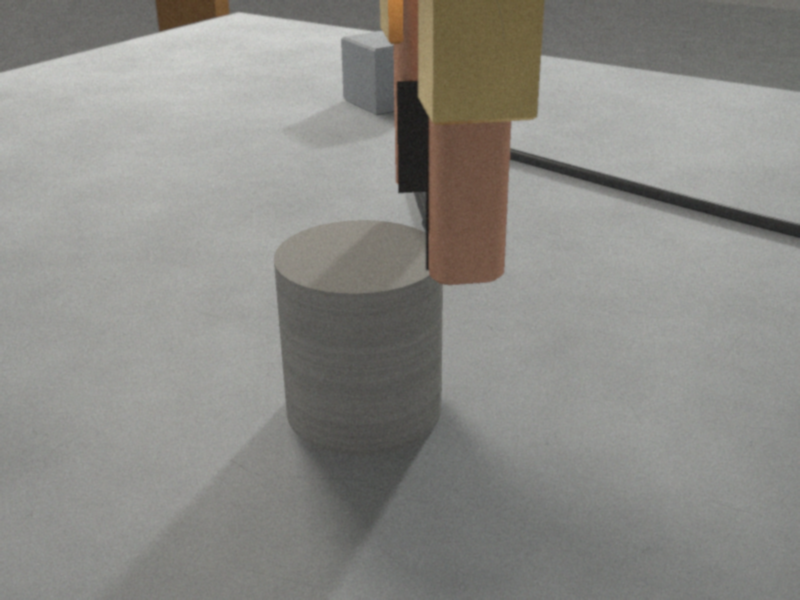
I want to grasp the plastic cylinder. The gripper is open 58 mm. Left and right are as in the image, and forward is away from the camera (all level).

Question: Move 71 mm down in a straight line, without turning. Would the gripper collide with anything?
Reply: Yes.
